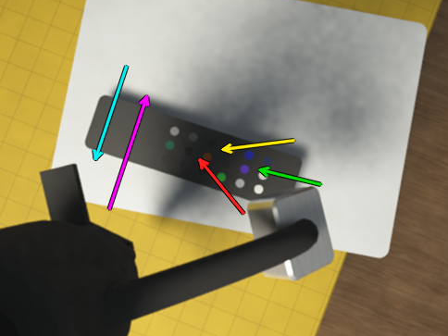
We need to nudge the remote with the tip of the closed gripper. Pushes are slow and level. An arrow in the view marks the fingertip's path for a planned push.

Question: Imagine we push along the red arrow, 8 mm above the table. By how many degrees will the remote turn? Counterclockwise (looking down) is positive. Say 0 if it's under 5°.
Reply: 16
